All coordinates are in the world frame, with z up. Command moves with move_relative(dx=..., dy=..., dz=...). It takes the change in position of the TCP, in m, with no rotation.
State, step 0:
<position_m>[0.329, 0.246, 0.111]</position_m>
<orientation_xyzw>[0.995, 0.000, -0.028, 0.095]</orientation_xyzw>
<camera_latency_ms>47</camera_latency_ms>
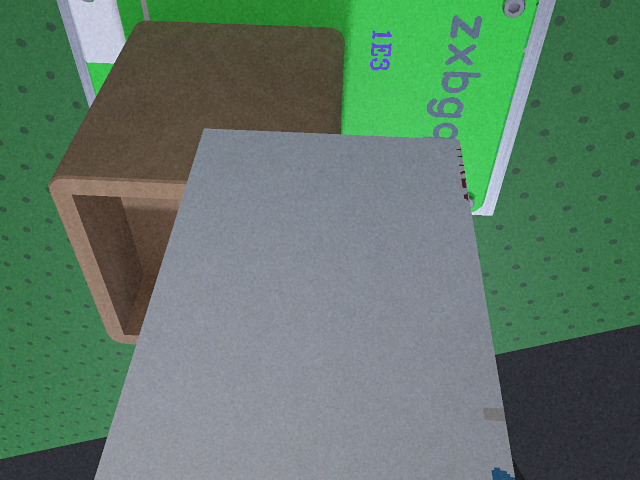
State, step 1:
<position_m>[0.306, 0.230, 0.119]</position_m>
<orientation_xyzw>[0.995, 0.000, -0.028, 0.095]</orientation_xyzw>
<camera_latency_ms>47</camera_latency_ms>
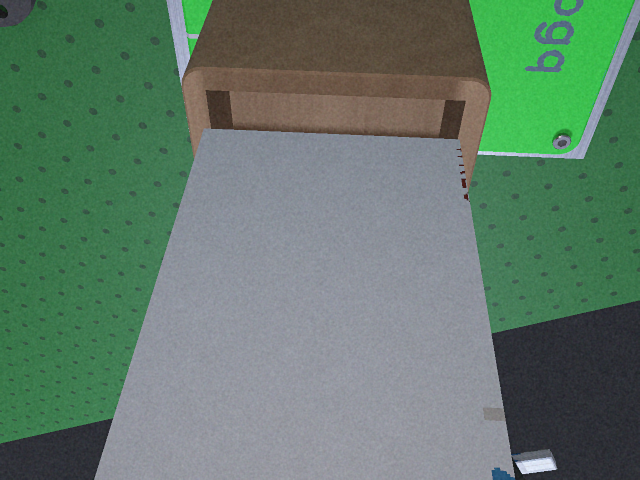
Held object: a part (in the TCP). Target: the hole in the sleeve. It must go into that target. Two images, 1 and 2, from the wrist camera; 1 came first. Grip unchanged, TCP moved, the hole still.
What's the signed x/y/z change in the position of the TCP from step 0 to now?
[-0.023, -0.016, 0.008]
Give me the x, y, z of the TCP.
[0.306, 0.230, 0.119]
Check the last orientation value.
[0.995, 0.000, -0.028, 0.095]
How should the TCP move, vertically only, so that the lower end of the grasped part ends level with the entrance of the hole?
move_relative(dx=0.000, dy=0.000, dz=-0.009)
